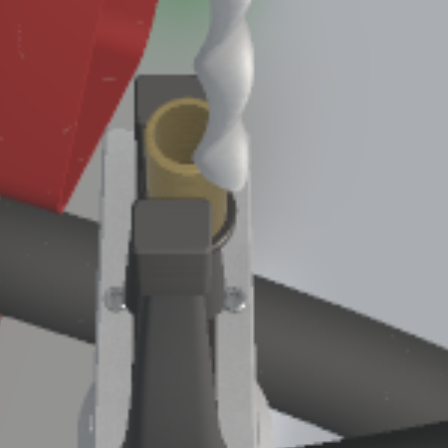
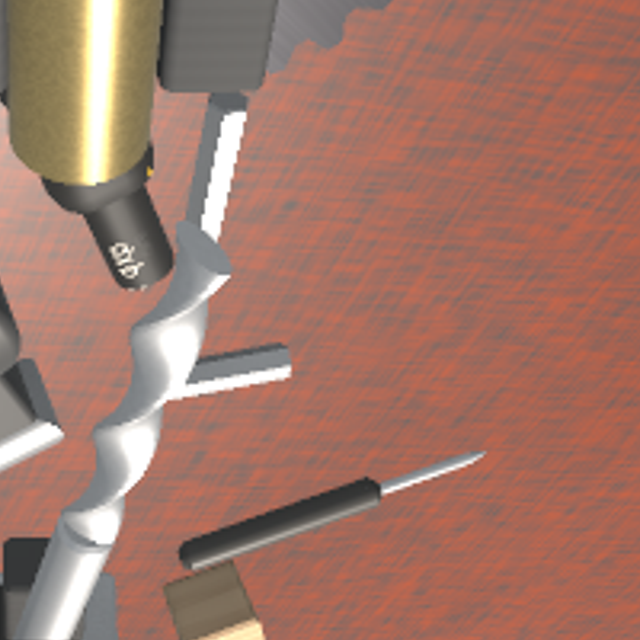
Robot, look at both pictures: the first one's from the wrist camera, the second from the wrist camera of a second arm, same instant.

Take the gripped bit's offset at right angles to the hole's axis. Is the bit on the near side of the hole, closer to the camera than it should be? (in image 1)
Yes

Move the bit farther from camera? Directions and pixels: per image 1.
Yes

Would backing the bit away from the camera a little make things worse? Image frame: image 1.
No

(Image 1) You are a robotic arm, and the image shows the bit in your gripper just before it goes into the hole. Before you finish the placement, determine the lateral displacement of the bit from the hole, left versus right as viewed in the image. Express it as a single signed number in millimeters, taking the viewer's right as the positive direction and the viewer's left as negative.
+4.2 mm

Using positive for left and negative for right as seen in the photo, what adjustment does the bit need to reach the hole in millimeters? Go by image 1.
+4.2 mm

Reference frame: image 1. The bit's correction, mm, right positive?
-4.2 mm

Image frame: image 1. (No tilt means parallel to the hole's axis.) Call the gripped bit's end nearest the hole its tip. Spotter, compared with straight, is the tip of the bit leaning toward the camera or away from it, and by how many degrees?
Toward the camera, 10°
